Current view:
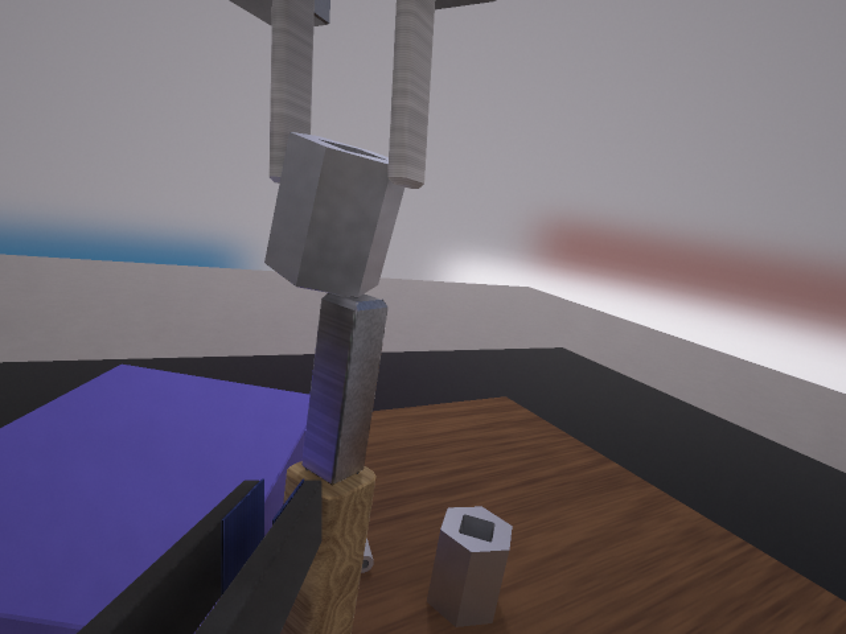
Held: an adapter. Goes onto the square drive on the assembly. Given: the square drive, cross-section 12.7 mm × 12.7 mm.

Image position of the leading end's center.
(323, 275)
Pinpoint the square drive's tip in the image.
(356, 296)
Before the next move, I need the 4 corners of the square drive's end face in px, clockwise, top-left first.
(326, 292), (355, 290), (384, 299), (356, 302)
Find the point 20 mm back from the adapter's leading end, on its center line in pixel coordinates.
(340, 202)
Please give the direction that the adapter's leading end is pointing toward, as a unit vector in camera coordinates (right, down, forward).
[-0.28, 0.90, 0.33]
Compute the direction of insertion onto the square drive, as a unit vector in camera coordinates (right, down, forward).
[-0.16, 0.96, 0.23]
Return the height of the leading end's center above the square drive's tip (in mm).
2.7
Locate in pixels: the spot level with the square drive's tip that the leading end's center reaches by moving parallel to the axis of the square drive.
(322, 285)
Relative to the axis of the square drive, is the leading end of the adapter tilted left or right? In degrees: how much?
6 degrees left
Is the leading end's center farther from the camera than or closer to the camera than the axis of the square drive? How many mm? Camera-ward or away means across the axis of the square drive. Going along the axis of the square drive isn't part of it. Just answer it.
8.8 mm farther
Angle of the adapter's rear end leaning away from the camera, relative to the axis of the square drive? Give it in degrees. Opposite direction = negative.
-7
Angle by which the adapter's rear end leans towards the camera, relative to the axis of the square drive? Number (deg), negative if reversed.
+7
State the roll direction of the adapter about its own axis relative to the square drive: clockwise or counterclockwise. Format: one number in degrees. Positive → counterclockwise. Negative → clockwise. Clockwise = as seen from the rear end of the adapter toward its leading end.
-7
